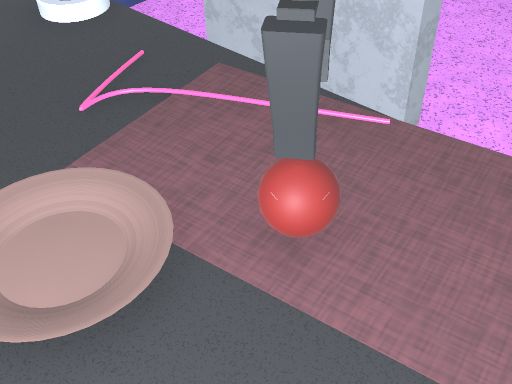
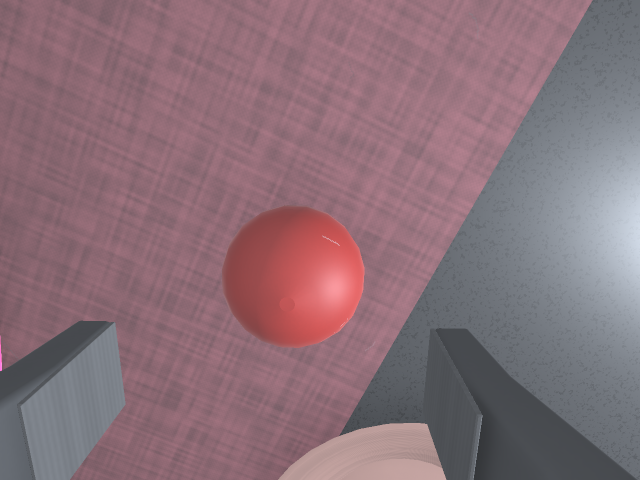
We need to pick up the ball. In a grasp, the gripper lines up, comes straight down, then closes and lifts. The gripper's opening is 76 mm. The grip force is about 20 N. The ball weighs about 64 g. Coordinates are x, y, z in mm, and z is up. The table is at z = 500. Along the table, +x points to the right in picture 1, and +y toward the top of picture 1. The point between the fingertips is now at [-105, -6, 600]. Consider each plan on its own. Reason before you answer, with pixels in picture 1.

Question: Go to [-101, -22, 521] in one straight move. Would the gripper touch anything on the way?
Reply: Path of the gripper's tip: [303, 112] to [308, 220]
Height above the table: 100 mm to 21 mm
After 61 mm, a finger hits the ball at [298, 159].
Answer: Yes.

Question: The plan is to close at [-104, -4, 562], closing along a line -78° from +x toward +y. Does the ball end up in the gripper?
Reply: Open fingertips: [289, 127] and [319, 195]
Their height above the table: 62 mm
Way in: clear.
Between the pads: nothing. They close 3 mm short of it.
Answer: No.

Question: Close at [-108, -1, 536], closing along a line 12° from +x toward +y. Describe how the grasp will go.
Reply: Open fingertips: [244, 194] and [348, 177]
Their height above the table: 36 mm
Way in: clear.
The fingers overlap it by 23 mm from their tips.
Width at the pads: 56 mm
Once gripped, the pads press on it about 10° from head-on.
Weight: about 64 g
Center of mass: [299, 195], 4 mm horizontally from the middle of where it's gripped
The pads can hold that.
Answer: It's held firmly, and lifts cleanly.
